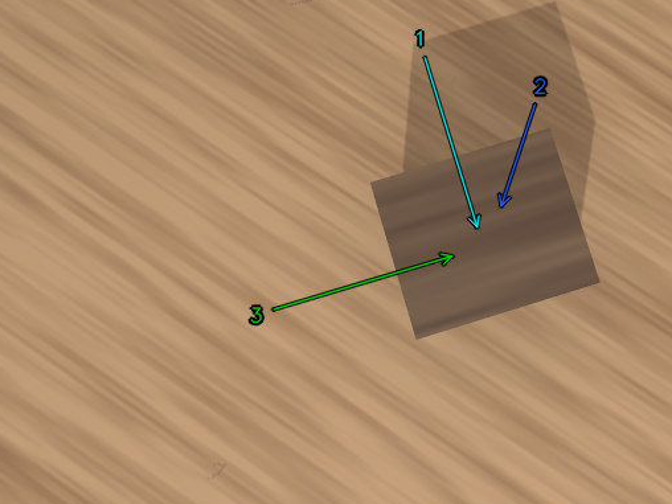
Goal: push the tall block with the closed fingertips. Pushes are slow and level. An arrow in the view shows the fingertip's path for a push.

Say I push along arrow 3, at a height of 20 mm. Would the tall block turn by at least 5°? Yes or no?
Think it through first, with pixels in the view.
The push goes from (273, 309) to (452, 256).
In the view, it goes mostly right.
The center of mass is at (484, 242).
The push's line passes through the center of mass.
Pushing right, through the center of mass, slides it with almost no turn.
Answer: No
